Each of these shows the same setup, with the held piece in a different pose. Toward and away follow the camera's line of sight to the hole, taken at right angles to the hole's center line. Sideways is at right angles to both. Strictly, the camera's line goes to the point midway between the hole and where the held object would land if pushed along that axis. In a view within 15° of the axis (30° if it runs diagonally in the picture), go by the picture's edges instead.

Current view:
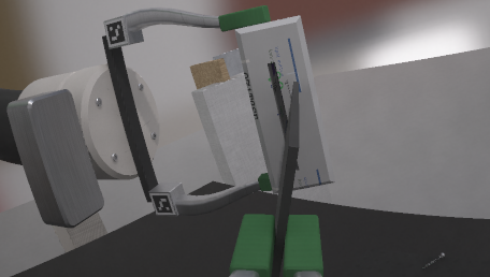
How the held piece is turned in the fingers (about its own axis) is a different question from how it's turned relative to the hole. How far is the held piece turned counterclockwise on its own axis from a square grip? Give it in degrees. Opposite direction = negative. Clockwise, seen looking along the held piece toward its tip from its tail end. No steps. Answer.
-8

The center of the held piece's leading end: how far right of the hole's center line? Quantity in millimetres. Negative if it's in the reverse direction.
3.1
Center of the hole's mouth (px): [283, 118]

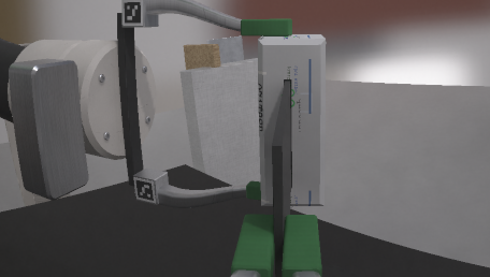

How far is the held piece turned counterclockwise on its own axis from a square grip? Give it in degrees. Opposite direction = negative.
0

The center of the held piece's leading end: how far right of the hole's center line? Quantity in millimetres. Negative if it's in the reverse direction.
0.0
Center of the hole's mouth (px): [287, 136]

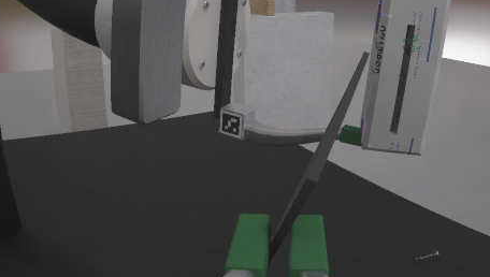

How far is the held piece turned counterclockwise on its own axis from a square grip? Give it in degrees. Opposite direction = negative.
-22

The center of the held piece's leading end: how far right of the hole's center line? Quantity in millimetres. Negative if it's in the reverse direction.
-28.2
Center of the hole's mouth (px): [402, 81]

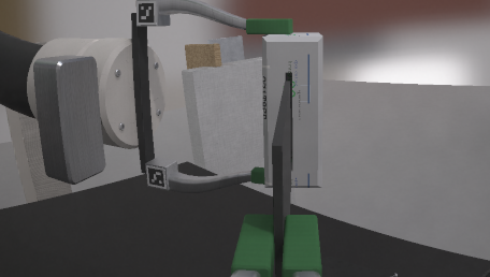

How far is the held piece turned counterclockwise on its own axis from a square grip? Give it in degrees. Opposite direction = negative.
0

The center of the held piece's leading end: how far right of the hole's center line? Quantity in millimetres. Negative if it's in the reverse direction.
0.0
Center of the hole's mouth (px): [289, 123]

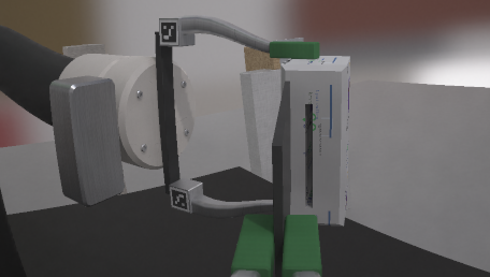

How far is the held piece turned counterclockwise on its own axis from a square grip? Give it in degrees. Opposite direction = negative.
0

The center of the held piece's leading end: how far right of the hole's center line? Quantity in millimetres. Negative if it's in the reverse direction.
-13.2
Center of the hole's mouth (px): [308, 158]

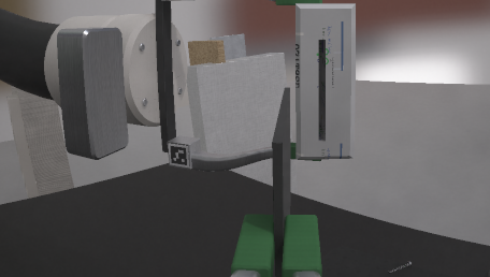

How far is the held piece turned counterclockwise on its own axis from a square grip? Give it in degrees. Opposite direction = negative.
0

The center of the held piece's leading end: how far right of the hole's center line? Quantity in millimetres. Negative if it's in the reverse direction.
-16.8
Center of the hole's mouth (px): [322, 91]

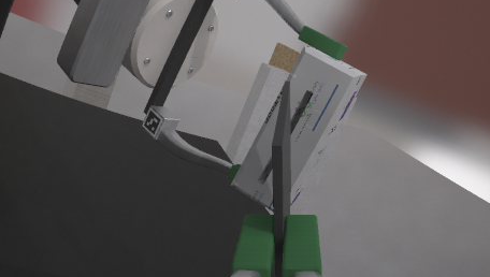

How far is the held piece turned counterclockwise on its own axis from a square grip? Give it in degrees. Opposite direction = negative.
0

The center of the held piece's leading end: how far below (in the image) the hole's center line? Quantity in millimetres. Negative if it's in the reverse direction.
-0.3
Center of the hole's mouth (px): [284, 139]
